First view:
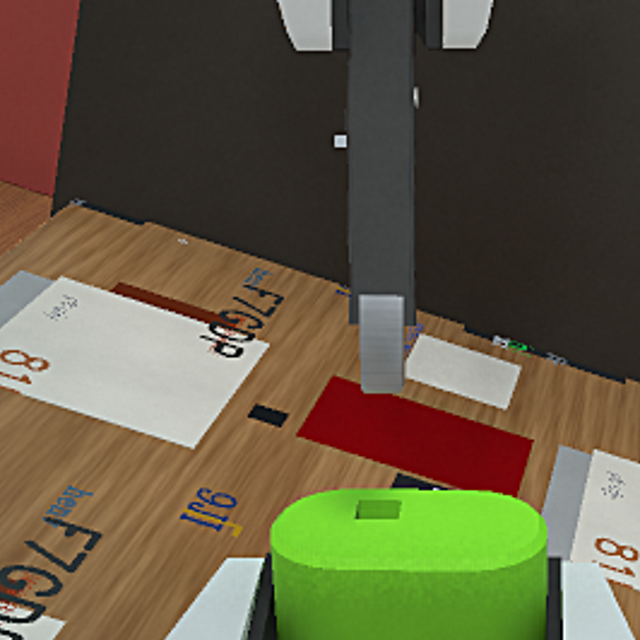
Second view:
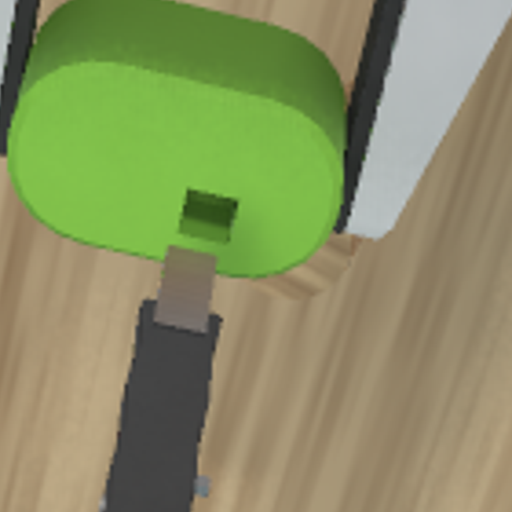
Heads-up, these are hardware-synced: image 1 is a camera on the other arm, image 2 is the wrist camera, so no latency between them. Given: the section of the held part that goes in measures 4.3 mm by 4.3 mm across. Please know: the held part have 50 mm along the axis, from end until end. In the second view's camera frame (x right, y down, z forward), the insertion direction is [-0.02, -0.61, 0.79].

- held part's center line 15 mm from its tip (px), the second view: (167, 390)

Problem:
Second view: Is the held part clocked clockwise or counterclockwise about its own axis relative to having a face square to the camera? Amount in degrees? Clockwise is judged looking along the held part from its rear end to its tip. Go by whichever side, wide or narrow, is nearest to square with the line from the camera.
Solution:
clockwise, 2°

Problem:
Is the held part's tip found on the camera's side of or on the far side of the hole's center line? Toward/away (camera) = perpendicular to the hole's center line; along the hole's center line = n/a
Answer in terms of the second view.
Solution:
camera's side
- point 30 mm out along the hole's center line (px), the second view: (184, 399)
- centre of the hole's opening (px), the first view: (378, 509)
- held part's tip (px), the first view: (383, 390)
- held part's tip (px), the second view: (189, 265)

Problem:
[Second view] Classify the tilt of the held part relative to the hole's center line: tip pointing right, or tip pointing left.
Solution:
right

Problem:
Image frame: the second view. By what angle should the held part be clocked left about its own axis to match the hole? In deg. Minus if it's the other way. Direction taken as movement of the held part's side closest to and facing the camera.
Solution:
-1

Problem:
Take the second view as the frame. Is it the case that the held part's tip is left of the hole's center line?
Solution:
yes

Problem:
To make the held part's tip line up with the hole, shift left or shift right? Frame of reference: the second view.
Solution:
right
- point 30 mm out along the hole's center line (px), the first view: (367, 239)

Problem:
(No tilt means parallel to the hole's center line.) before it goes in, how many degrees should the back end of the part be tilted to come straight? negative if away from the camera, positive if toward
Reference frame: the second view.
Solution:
+12°

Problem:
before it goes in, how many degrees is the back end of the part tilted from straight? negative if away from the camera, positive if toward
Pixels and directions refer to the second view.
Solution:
-12°
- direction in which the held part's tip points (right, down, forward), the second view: [0.04, -0.75, 0.66]
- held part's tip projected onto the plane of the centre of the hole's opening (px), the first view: (388, 524)
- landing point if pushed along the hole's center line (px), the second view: (201, 178)
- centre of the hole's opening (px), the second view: (208, 217)
